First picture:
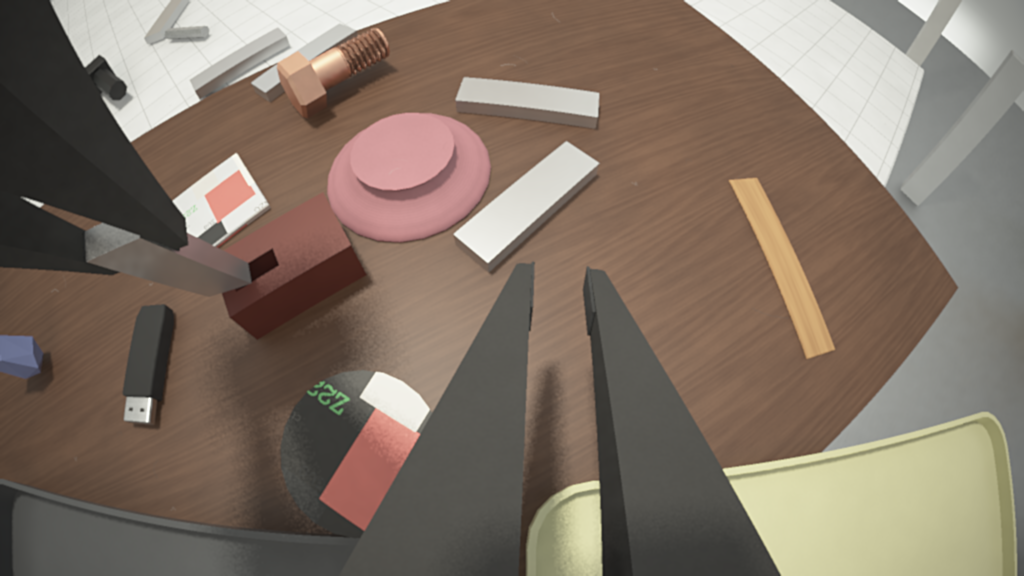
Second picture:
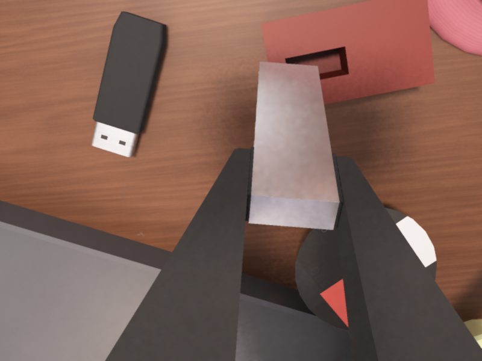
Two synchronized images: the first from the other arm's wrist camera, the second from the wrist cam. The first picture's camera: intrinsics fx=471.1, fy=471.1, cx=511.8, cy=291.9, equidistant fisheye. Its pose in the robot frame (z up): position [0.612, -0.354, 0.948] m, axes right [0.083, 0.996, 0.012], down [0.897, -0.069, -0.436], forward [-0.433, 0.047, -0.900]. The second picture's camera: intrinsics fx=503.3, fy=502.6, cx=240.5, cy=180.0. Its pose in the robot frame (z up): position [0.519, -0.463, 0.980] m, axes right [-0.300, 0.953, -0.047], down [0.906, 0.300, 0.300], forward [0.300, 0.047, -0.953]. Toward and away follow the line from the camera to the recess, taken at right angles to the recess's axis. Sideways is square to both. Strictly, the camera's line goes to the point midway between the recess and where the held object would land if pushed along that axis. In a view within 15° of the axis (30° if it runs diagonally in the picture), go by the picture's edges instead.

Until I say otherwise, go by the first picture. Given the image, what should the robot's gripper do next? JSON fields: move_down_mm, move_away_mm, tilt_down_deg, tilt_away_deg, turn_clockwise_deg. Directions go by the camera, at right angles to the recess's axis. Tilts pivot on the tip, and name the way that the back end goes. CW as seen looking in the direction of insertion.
{"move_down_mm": -9.9, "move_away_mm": -3.0, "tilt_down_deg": -10, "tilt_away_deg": 16, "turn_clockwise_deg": -16}
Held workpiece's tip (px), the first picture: (228, 279)
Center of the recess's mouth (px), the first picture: (254, 269)
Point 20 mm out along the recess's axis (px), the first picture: (229, 242)
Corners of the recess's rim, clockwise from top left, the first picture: (230, 274), (272, 247), (279, 265), (235, 292)
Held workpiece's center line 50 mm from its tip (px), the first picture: (153, 251)
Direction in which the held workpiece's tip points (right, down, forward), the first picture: [-0.13, 0.13, 0.98]
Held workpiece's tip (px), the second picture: (287, 75)
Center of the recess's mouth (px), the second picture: (317, 66)
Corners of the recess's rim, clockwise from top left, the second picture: (285, 58), (345, 46), (349, 74), (289, 85)
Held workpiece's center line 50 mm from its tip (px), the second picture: (290, 160)
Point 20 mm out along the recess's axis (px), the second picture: (323, 71)
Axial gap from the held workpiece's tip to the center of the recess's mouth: 4 mm
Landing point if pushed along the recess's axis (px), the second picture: (286, 74)
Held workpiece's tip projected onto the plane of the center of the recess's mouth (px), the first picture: (232, 284)
